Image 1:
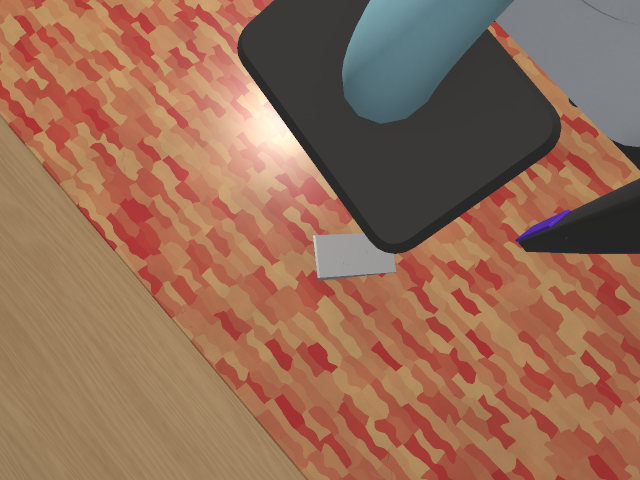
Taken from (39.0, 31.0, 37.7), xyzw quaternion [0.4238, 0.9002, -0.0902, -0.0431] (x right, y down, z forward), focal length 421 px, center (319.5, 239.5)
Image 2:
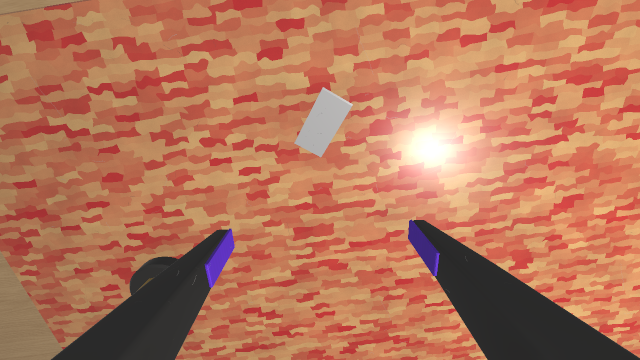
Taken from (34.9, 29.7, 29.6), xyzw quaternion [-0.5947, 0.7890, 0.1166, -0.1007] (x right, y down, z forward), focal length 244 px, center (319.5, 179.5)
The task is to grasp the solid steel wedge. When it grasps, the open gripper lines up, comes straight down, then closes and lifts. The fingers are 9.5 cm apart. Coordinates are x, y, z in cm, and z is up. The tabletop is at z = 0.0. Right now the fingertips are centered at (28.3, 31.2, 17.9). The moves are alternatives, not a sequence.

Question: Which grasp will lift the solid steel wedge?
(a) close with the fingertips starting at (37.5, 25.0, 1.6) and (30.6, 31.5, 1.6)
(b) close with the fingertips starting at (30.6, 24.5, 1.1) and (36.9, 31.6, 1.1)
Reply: (b)

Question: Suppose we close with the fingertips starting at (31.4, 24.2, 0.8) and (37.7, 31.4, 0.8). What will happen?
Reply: It's held firmly, and lifts cleanly.

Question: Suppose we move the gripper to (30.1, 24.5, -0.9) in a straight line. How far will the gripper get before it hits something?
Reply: About 17.9 cm

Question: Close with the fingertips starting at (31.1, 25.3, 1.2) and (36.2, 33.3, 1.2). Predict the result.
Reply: It's held firmly, and lifts cleanly.

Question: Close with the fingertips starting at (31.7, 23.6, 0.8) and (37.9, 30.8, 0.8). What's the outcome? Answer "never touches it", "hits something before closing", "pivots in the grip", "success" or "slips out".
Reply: success

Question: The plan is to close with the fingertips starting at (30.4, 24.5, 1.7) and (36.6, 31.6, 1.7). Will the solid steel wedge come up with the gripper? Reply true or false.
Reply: true

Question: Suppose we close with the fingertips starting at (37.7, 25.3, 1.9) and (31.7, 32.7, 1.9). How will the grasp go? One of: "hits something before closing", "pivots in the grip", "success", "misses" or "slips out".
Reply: slips out

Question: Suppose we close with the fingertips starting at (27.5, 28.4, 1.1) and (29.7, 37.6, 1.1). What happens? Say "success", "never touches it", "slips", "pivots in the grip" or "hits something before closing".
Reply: never touches it

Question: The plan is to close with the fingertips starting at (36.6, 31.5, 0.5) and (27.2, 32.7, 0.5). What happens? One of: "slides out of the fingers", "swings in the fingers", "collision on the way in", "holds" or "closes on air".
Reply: slides out of the fingers

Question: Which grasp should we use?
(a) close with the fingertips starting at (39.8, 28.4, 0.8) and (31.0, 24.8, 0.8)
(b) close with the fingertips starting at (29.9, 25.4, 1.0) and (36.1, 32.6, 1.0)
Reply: (b)
